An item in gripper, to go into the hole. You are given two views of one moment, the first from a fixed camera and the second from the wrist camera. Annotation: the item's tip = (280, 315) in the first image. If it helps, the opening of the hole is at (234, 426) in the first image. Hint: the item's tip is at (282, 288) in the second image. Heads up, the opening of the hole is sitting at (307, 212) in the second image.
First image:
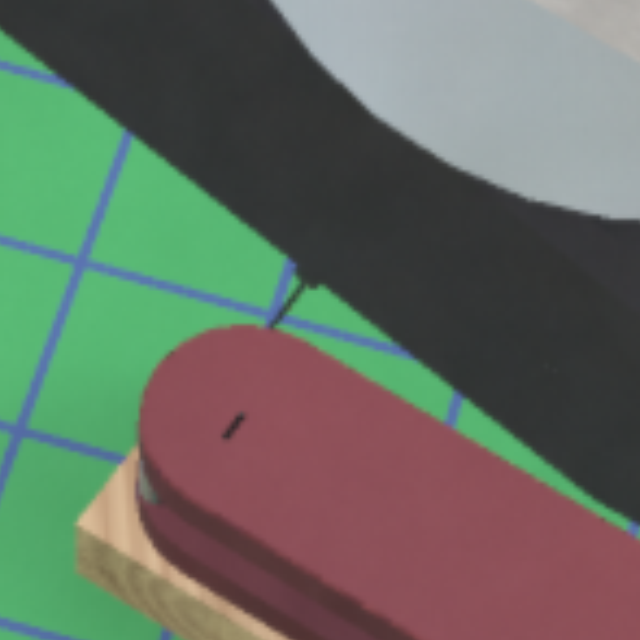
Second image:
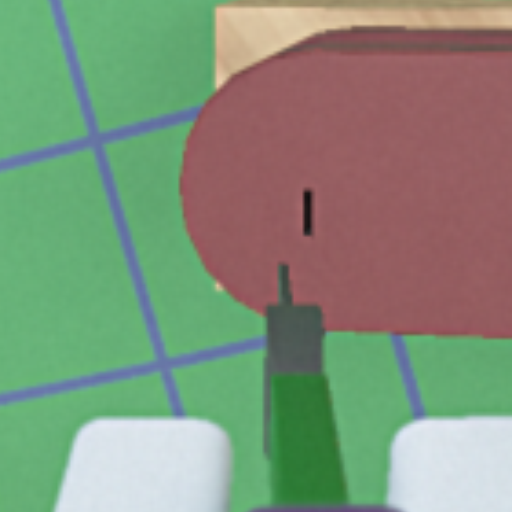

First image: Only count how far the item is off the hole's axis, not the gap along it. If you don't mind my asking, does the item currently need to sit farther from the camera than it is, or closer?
farther

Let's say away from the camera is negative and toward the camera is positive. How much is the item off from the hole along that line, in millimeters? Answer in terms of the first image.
+1.7 mm

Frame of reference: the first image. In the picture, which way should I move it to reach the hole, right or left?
left

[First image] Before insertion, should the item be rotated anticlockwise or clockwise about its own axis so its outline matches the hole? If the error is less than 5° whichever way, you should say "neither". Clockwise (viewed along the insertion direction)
neither

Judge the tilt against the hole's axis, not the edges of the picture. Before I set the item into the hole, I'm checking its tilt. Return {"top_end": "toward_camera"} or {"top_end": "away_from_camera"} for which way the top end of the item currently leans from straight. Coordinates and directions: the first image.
{"top_end": "toward_camera"}

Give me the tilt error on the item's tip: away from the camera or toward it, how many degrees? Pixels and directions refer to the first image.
Away from the camera, 8°
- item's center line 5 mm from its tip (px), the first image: (293, 297)
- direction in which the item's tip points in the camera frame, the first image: [-0.26, 0.25, 0.93]
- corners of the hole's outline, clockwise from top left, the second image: (303, 188), (312, 189), (312, 236), (302, 236)
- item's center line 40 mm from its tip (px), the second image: (305, 491)
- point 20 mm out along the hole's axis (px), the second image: (252, 265)
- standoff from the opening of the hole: 27.8 mm
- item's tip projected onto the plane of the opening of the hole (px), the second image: (354, 211)
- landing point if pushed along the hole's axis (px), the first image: (265, 442)

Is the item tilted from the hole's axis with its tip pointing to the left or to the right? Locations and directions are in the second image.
left
